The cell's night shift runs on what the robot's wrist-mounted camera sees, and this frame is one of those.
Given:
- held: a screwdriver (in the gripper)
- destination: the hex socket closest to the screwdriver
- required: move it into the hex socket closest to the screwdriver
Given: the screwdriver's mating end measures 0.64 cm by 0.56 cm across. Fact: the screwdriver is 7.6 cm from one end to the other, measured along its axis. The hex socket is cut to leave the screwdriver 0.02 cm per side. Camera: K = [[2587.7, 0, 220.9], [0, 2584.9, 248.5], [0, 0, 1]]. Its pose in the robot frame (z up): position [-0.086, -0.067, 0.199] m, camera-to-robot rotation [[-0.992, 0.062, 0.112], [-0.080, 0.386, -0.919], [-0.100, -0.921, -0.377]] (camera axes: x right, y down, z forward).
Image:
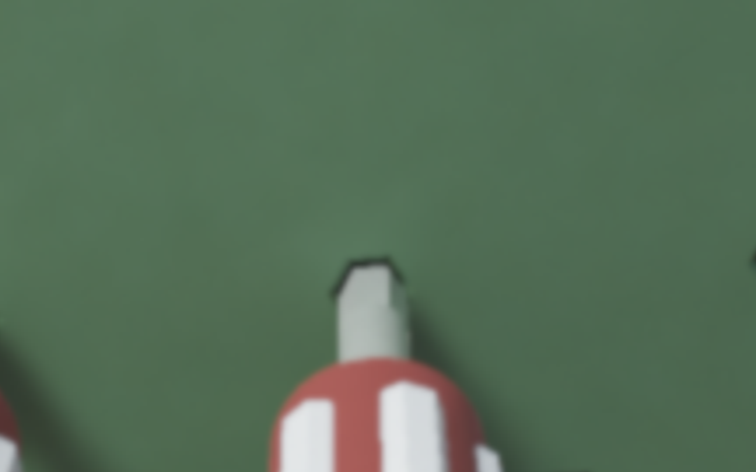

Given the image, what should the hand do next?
It's lined up and straight, so push it straight in.

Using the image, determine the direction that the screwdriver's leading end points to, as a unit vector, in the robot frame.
[0.04, -1.00, 0.00]

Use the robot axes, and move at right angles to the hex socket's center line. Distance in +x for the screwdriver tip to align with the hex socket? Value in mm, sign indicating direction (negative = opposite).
0.2

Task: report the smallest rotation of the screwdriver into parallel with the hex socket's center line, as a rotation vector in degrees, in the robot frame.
[0, 0, 0]

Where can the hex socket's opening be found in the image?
(371, 291)

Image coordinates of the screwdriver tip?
(373, 292)

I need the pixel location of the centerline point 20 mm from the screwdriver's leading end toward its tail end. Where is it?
(375, 380)

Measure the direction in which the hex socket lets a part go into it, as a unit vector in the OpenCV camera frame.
[0.05, -0.38, 0.92]

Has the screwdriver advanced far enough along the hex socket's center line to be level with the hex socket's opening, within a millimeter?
Yes

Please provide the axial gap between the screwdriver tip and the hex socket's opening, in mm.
0.2

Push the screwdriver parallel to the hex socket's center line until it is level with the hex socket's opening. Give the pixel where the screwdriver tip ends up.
(373, 292)

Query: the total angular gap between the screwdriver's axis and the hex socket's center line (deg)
0.2
